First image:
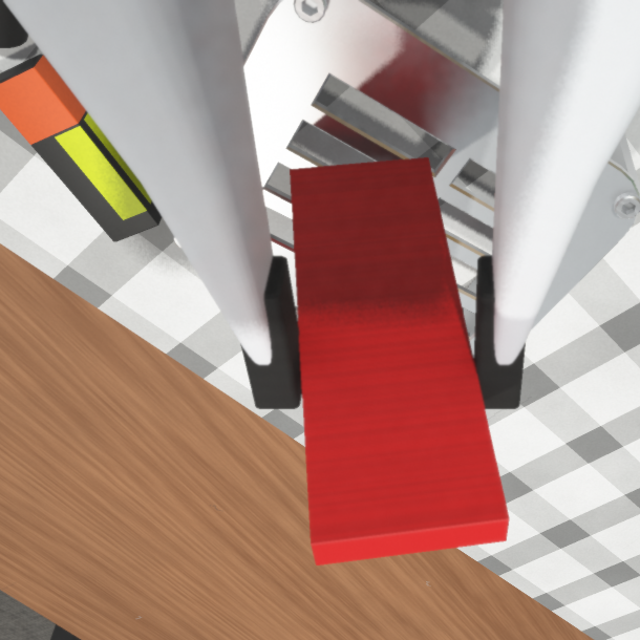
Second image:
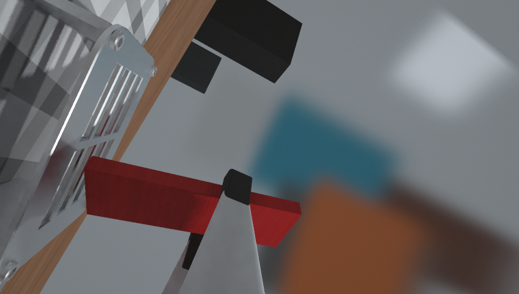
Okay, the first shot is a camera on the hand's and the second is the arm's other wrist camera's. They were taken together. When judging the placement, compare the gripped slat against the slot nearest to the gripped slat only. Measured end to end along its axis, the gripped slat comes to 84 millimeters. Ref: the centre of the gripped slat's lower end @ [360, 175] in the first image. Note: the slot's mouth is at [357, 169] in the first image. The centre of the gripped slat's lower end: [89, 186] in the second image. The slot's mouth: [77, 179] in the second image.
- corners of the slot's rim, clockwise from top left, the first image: [303, 122], [423, 190], [406, 212], [288, 148]
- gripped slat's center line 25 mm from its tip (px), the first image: [372, 259]
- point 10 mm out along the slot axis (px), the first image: [353, 196]
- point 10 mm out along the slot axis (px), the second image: [103, 189]
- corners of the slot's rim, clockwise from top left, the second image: [88, 148], [95, 145], [66, 208], [57, 215]
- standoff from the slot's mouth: 5.4 mm
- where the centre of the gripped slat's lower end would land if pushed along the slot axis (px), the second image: [74, 181]
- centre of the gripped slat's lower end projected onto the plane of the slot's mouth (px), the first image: [362, 161]
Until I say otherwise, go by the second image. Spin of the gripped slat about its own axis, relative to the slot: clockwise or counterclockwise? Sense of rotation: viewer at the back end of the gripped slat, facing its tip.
counterclockwise
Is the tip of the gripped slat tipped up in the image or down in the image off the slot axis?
down
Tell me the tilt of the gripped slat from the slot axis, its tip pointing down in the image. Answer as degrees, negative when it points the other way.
+9
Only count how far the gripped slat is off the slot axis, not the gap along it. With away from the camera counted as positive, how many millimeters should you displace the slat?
2.1 mm
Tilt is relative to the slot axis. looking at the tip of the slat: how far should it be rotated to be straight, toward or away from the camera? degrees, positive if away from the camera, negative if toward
-4°
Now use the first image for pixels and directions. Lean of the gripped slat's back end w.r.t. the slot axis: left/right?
right
